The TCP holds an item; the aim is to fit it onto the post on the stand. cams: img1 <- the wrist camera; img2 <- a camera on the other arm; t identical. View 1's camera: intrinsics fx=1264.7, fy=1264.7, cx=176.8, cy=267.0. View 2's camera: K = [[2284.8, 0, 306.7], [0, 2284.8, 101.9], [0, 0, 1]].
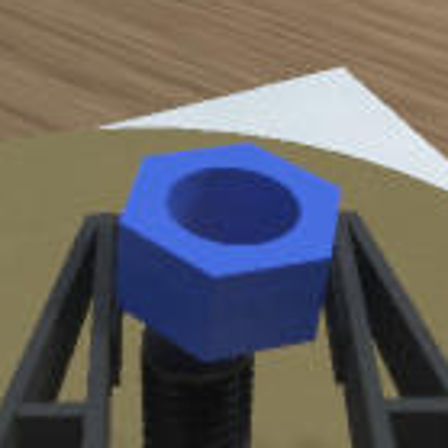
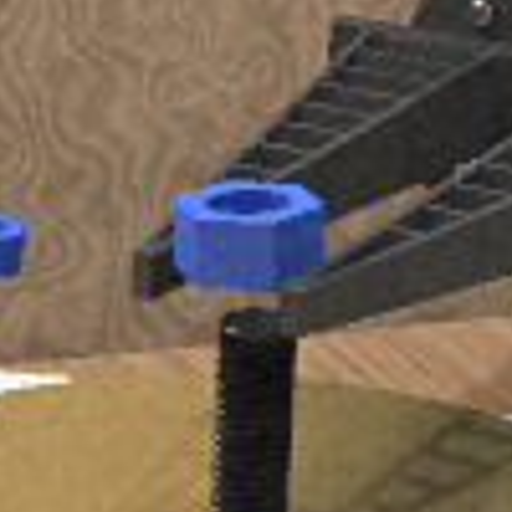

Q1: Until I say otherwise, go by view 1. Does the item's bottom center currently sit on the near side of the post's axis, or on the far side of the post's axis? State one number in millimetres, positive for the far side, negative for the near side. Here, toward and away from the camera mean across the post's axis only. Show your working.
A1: View 1: bottom at (223, 289), post at (197, 337)
View 2: bottom at (249, 269), post at (258, 321)
Let g be the gap along the axis, d the offset away from view 1's camera, and s the offset to the right in view 1
s ≈ 2.5 mm
In view 1 it looks 4.7 mm out along the axis: 0.74 g + 0.67 d - 0.01 s = 4.7
In view 2 it looks 7.4 mm out along the axis: 0.93 g - 0.31 d + 0.18 s = 7.4
Solving: g = 7.2 mm, d = -0.9 mm
Final answer: -0.9

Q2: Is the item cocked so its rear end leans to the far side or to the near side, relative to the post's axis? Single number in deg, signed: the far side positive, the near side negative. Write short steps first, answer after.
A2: If it were straight, the item would be seen about 50° from end-on
It's seen about 51° from end-on
Its rear end leans 51 - 50 = 1° to the far side, so its bottom points to the near side
Final answer: 1
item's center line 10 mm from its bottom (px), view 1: (233, 206)
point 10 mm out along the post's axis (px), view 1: (197, 260)
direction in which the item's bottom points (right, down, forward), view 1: [-0.07, 0.78, 0.62]
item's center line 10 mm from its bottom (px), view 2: (248, 203)
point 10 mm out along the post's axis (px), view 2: (262, 255)
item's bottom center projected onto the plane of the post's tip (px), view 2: (247, 315)
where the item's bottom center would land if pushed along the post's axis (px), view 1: (222, 343)

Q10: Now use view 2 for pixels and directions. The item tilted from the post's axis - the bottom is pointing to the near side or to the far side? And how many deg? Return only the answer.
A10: near side, 1°
